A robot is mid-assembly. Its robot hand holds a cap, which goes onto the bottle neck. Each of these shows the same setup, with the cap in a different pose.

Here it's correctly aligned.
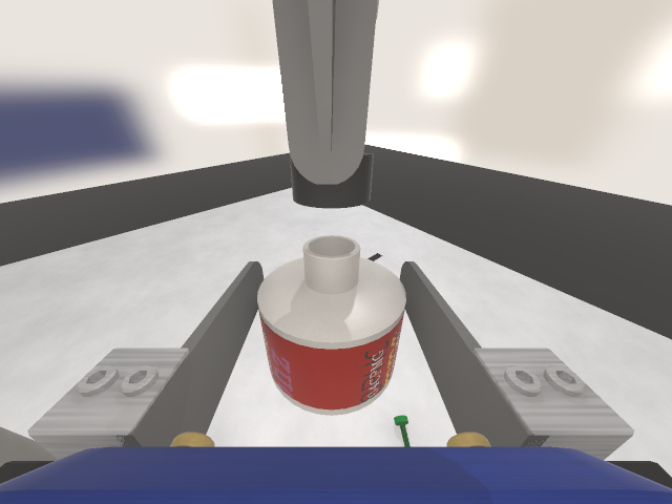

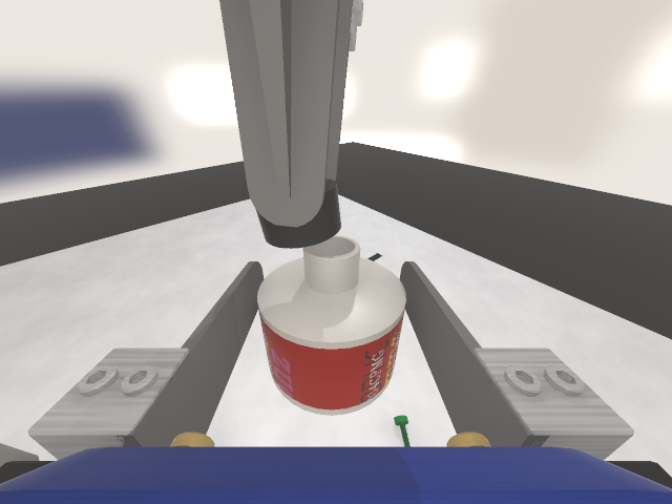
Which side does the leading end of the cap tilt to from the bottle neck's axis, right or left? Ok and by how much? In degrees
Right, 7°

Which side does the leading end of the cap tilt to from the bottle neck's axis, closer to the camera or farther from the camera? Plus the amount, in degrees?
Farther, 4°

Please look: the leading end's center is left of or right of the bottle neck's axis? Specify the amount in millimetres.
Left, 11 mm

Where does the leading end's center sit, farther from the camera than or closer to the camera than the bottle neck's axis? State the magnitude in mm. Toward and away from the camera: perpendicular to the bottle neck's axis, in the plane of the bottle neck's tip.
Closer, 4 mm
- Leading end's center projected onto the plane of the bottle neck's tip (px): (304, 250)

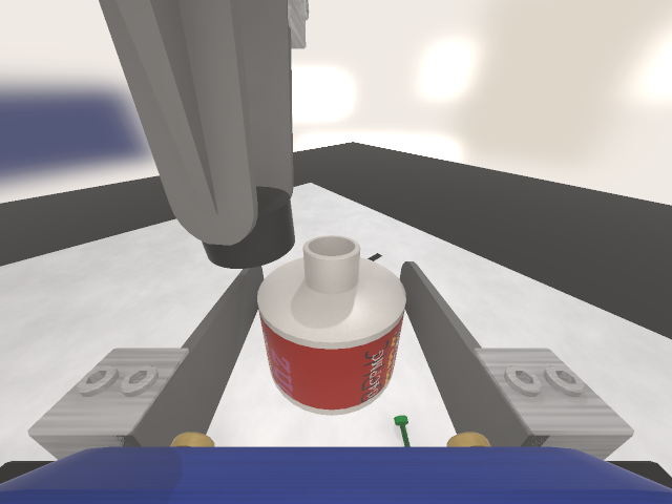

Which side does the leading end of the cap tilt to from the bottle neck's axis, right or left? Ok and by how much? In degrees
Right, 2°

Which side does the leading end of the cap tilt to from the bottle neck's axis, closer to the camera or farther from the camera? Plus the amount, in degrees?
Farther, 7°

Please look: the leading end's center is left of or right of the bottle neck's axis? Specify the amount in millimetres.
Left, 29 mm

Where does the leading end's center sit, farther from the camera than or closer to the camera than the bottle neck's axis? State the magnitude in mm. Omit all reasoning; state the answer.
Closer, 9 mm
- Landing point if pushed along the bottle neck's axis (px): (256, 261)

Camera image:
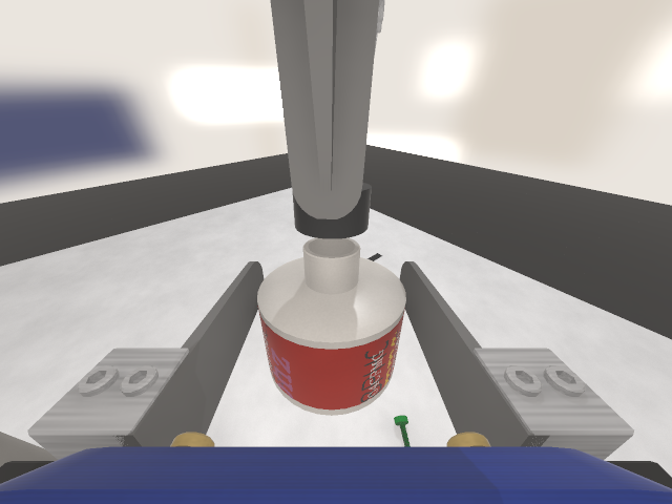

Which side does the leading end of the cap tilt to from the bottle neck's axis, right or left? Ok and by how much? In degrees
0°

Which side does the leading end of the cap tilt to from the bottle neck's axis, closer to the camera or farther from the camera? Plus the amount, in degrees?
0°

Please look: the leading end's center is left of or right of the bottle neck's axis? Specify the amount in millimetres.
0 mm

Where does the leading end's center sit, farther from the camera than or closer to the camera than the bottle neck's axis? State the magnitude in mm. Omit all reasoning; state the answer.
0 mm
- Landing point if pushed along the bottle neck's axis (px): (331, 245)

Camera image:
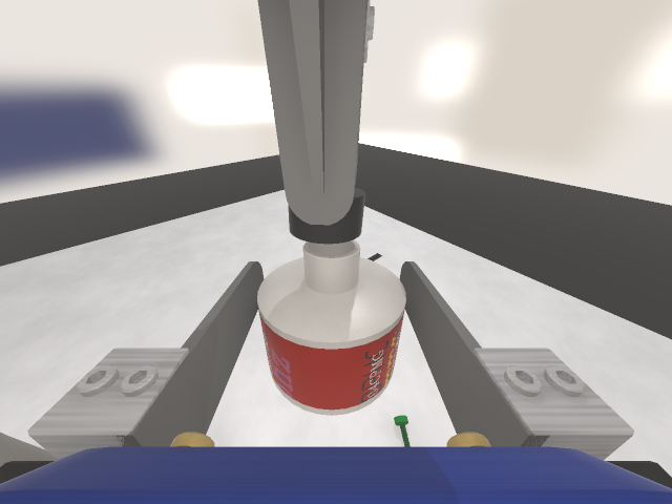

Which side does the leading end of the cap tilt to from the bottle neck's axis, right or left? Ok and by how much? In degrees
Left, 2°

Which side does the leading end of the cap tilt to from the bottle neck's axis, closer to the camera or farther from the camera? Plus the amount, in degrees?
0°

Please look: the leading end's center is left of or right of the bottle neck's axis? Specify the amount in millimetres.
Left, 2 mm

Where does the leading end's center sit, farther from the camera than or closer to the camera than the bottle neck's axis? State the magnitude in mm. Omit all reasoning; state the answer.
0 mm
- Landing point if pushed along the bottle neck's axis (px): (325, 245)

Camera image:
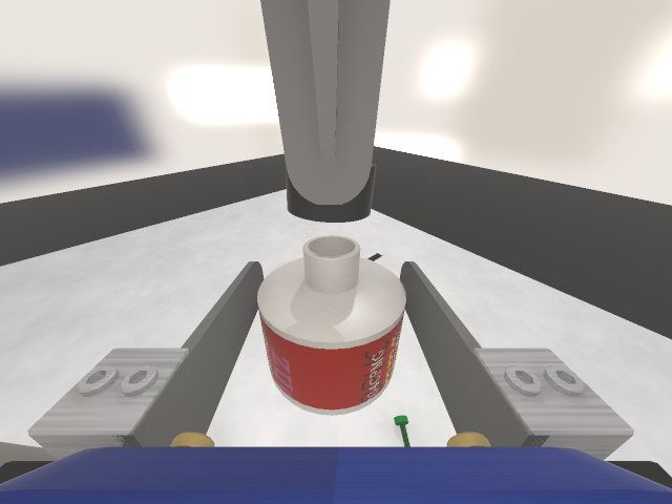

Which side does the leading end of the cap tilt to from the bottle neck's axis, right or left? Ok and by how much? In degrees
Left, 3°

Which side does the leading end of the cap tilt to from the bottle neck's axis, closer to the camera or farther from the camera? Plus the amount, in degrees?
0°

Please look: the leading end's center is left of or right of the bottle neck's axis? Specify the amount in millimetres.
Left, 1 mm

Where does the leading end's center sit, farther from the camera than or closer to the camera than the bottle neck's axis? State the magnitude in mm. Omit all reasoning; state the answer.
Closer, 8 mm
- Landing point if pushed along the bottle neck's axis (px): (329, 253)

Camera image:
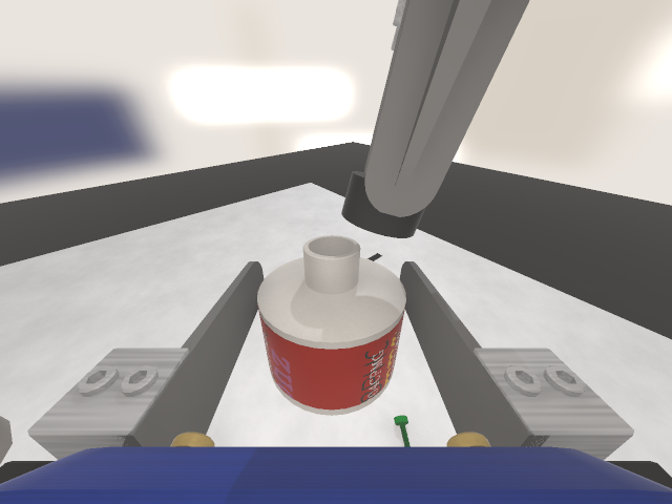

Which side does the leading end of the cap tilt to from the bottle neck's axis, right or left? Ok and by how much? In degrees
Left, 13°

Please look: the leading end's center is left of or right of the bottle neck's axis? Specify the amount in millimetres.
Right, 18 mm
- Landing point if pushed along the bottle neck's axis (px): (374, 247)

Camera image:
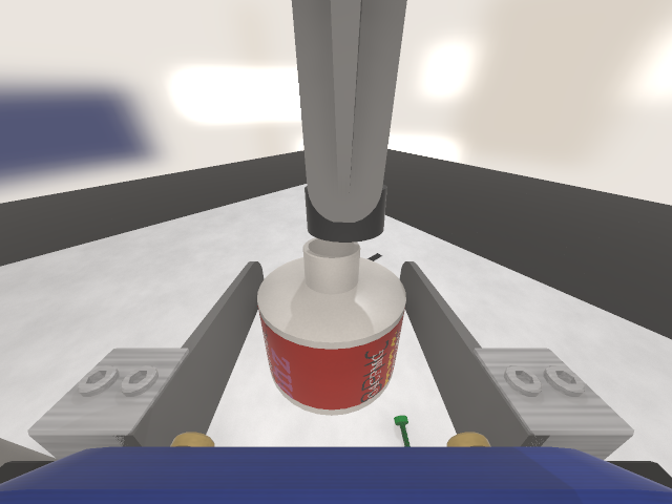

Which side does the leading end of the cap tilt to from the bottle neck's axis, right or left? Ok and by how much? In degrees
Right, 1°

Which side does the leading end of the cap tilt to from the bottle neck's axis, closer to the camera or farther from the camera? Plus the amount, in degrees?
Closer, 1°

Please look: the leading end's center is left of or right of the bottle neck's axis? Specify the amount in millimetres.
Right, 5 mm

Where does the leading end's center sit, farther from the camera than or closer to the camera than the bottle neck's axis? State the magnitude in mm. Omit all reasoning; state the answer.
Closer, 4 mm
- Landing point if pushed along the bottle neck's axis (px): (344, 249)
